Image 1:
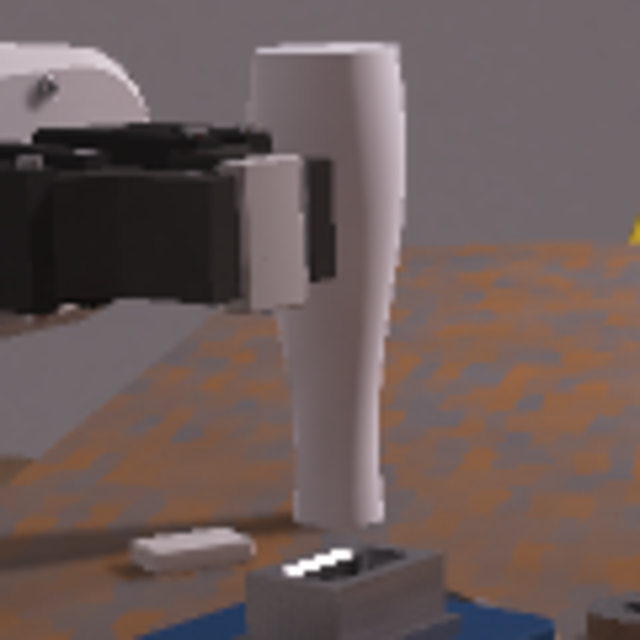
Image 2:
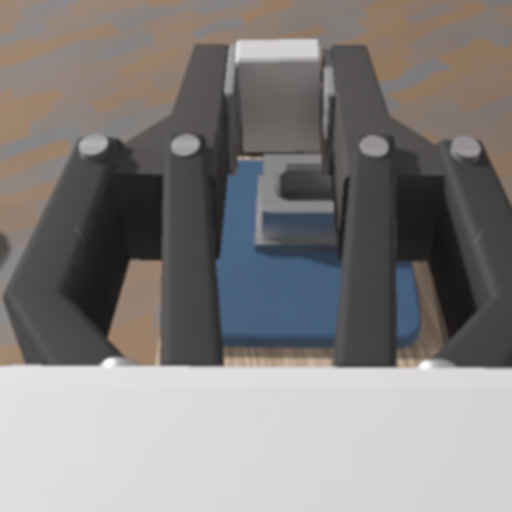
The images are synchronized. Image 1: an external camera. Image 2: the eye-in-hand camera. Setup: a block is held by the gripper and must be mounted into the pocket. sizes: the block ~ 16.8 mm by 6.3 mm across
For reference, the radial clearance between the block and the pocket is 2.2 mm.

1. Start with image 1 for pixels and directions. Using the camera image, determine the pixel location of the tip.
(266, 309)

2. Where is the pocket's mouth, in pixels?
(345, 563)

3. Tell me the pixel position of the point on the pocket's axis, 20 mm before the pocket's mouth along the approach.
(342, 451)

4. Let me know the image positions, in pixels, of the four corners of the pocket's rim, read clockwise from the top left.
(283, 571), (358, 547), (406, 554), (332, 579)

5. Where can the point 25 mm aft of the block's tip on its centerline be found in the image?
(259, 172)

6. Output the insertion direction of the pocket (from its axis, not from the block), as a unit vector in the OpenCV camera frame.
[0.04, 0.99, 0.14]

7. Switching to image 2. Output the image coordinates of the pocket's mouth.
(316, 182)

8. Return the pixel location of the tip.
(281, 142)

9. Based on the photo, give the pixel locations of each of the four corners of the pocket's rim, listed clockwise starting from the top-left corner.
(279, 167), (352, 167), (355, 197), (279, 197)

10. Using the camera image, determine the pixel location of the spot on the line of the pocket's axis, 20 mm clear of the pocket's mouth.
(318, 132)

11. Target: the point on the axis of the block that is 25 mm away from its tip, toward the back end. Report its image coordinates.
(278, 58)

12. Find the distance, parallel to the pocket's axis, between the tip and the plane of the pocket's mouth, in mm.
42.1 mm

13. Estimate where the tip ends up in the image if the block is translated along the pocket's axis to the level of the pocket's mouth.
(282, 258)

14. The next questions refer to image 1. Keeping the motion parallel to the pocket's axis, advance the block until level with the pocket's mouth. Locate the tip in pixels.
(273, 535)

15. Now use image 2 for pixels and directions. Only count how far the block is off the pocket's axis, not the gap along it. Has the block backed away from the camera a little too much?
No

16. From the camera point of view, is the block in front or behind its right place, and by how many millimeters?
In front, 24.5 mm

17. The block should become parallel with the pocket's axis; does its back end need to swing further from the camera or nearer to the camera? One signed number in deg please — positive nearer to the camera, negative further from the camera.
-2

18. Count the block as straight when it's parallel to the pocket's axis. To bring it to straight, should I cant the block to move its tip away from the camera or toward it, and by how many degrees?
Tip toward the camera, 2°

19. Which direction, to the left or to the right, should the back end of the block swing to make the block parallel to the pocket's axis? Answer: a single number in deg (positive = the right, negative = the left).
1

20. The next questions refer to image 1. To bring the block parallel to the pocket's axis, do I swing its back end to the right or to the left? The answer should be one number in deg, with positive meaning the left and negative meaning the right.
-1
